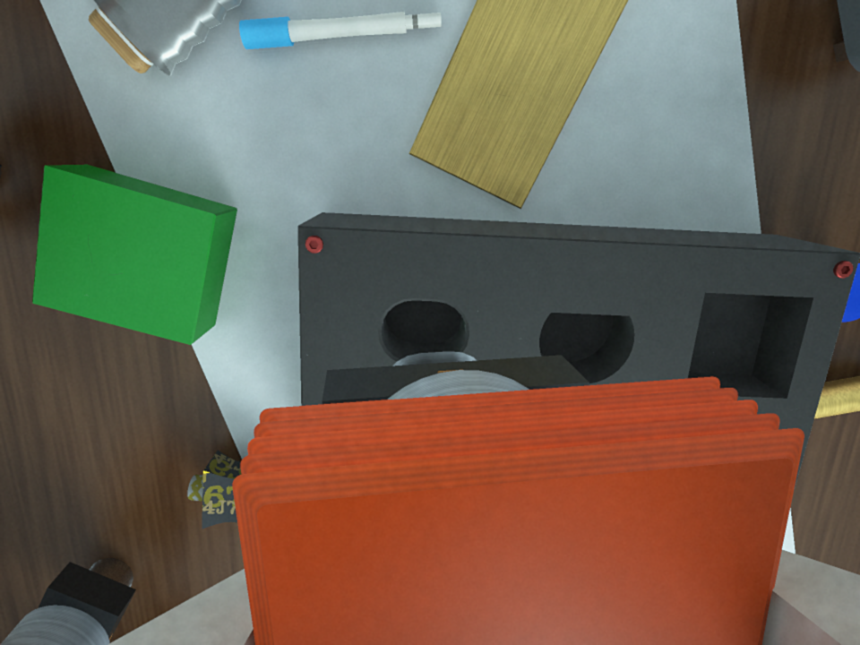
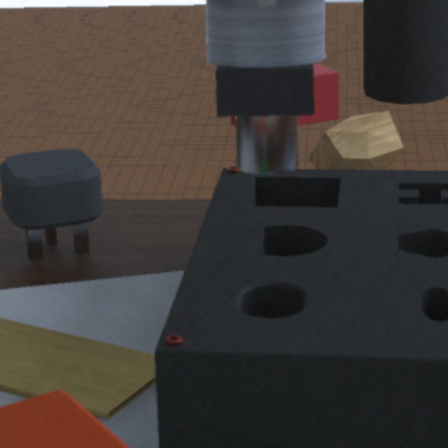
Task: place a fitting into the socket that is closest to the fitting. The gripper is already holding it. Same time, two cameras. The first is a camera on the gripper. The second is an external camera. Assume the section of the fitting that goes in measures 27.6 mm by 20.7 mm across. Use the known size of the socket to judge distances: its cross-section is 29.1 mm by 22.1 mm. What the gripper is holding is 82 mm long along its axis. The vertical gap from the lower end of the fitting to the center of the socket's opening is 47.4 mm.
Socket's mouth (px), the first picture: (423,333)
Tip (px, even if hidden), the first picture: (435,388)
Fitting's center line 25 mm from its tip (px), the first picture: (450,436)
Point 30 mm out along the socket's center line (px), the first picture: (424,365)
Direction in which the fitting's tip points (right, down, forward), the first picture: [-0.12, -0.28, 0.95]
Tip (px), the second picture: (267,165)
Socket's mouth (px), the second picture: (272,299)
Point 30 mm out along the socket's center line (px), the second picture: (270,217)
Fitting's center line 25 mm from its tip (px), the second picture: (266,92)
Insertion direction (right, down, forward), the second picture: [0.04, 0.96, 0.29]
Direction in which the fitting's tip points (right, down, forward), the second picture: [0.03, 0.98, 0.19]
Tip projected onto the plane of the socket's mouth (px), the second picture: (270,296)
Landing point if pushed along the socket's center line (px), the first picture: (431,331)
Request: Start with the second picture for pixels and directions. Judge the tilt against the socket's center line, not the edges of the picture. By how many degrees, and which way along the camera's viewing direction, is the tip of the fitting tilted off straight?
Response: 6.1° toward the camera
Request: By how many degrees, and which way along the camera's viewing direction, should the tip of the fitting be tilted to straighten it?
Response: 6.1° away from the camera
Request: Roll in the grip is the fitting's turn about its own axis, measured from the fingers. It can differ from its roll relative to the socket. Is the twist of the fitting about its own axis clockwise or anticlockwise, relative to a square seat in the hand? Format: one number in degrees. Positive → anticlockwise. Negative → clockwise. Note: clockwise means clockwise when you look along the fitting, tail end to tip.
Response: -1.7
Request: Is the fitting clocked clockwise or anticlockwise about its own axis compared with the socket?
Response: Anticlockwise
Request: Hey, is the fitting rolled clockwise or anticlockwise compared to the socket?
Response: Anticlockwise
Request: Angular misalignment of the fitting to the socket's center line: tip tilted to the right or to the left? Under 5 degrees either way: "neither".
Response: neither
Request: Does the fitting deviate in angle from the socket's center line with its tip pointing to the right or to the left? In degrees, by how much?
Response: Left, 0.1 degrees
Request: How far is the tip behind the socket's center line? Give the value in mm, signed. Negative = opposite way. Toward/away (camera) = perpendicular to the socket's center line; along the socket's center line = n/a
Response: 2.7
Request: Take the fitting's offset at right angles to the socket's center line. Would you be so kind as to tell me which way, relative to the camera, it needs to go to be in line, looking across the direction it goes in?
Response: Toward the camera
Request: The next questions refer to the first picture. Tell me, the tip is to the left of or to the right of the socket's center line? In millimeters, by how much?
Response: Right, 2.7 mm
